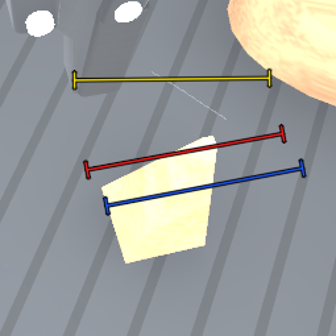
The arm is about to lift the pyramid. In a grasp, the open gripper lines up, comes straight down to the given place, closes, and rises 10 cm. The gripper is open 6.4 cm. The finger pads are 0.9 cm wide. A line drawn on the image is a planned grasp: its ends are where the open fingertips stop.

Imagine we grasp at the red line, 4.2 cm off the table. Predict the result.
It's held firmly, and lifts cleanly.
